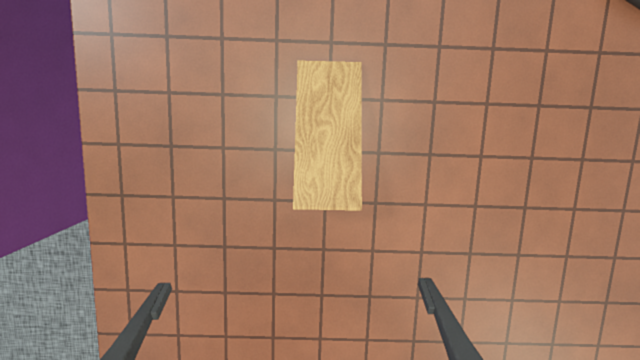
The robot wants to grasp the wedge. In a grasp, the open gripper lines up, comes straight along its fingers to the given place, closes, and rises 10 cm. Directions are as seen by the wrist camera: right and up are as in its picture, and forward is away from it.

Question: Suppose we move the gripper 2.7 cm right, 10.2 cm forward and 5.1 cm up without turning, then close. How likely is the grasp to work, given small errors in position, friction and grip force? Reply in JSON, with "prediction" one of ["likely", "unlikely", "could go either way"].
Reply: {"prediction": "likely"}

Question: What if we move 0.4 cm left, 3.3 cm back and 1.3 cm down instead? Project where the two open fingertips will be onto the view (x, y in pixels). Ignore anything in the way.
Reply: (118, 352) and (432, 346)

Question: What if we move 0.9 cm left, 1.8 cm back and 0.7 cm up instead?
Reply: (127, 279) and (407, 274)

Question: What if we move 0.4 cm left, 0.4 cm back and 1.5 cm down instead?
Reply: (158, 324) and (411, 319)

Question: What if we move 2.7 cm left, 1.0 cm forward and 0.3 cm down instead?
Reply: (120, 285) and (351, 281)
